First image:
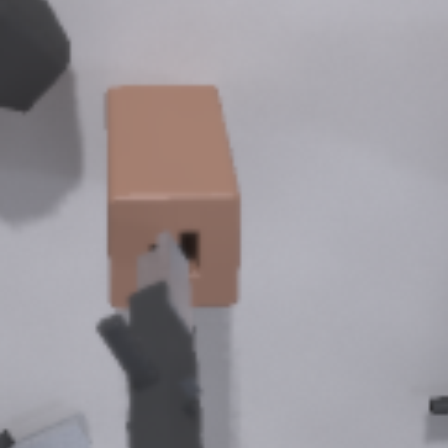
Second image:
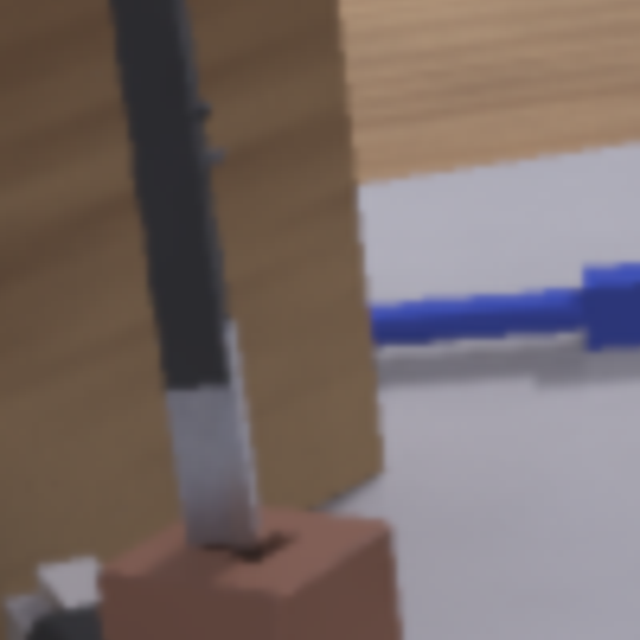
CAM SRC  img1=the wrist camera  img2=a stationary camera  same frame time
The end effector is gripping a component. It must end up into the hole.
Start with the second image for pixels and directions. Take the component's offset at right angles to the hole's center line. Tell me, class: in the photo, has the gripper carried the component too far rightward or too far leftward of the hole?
It has carried it too far leftward.
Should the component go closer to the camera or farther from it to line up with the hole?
Closer
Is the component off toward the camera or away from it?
away
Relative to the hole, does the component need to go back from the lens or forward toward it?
Forward toward the lens, 1.2 mm.
